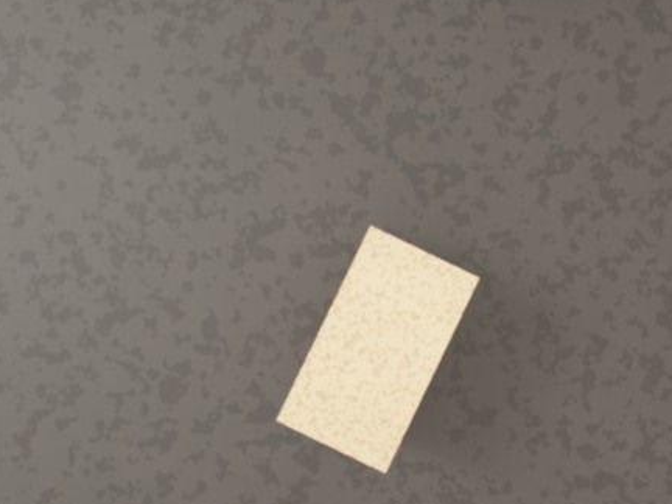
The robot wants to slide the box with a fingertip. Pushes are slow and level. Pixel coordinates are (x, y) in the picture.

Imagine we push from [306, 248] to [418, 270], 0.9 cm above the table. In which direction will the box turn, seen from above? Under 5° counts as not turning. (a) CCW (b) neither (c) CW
c

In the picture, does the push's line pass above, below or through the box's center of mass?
Above it

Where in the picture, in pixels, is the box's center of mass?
[381, 343]

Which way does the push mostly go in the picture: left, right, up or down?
right
